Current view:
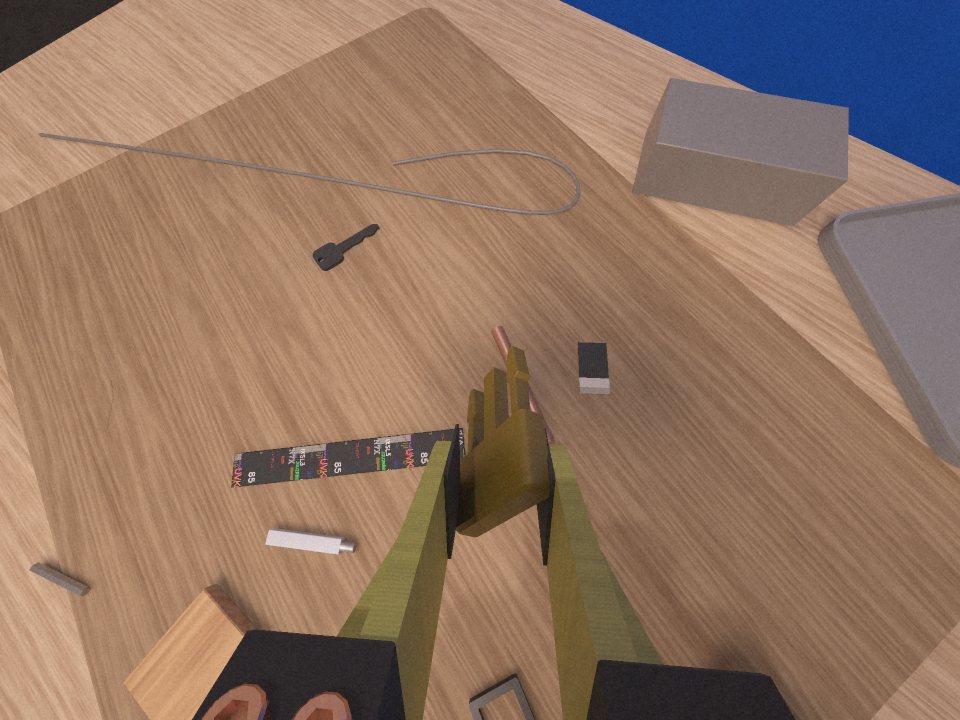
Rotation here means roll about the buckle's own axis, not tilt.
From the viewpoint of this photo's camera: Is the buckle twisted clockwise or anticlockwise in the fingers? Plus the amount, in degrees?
32 degrees clockwise
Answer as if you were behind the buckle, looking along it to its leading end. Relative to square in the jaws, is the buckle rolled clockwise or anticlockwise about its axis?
Clockwise
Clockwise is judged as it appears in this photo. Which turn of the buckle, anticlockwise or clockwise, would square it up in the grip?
Anticlockwise
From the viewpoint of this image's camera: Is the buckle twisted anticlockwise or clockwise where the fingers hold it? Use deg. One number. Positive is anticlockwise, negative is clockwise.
-32
